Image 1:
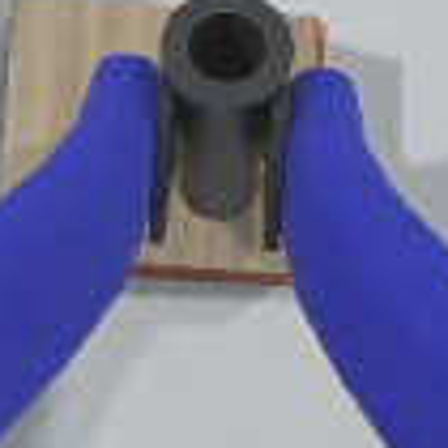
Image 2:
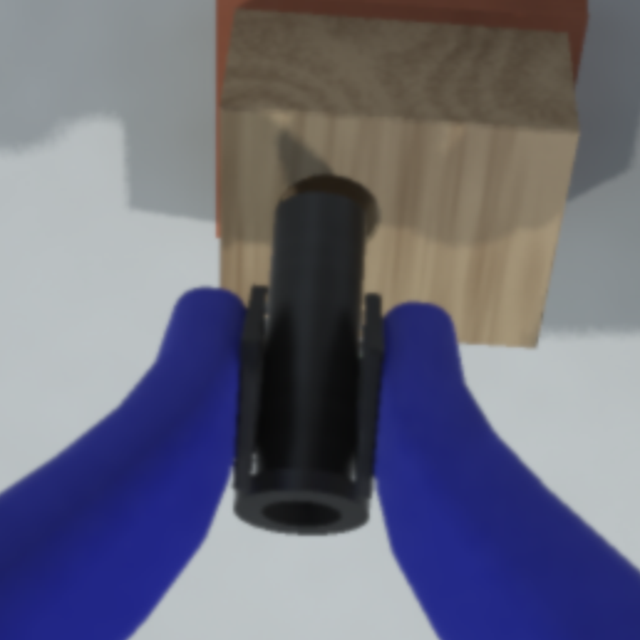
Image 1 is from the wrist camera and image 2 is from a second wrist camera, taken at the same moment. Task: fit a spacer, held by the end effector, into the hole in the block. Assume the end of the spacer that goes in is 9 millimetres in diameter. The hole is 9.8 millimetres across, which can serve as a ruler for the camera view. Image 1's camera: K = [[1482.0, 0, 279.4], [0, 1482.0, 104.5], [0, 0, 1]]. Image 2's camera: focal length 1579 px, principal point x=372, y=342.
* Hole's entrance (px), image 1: x=213, y=158
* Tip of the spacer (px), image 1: x=219, y=182
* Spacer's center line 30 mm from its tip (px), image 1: x=226, y=49
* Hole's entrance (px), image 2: x=328, y=215
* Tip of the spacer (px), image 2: x=320, y=216
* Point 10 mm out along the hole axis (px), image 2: x=324, y=282
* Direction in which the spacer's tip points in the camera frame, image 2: [0.04, -0.90, 0.43]
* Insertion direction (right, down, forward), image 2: [0.02, -0.69, 0.72]
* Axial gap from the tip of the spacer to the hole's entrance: 3.6 mm
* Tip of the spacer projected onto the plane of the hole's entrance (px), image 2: x=322, y=192
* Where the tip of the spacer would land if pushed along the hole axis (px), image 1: x=218, y=183

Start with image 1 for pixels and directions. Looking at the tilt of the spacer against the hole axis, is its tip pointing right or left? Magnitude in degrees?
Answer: Left, 1.1°

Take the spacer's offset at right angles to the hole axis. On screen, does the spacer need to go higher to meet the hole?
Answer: Yes

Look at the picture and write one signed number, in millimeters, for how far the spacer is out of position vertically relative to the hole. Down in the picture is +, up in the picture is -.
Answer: +2.9 mm

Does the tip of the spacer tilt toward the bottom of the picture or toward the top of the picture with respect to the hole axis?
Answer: Down
